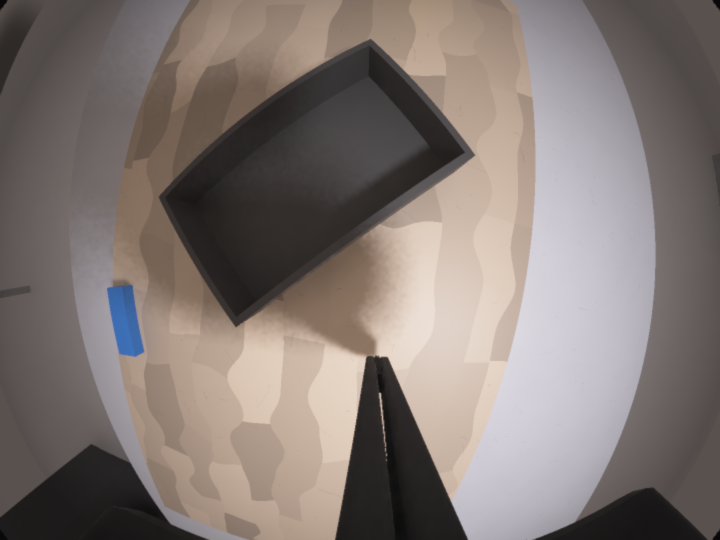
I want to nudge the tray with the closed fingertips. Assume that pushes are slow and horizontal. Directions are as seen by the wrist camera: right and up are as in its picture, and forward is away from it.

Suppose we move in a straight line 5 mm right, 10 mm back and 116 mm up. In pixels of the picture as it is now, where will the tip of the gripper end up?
(387, 155)

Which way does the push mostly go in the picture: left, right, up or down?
up

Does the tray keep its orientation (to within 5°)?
No.

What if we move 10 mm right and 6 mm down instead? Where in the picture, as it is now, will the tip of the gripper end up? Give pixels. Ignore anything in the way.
(393, 373)

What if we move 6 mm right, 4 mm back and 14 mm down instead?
(387, 388)
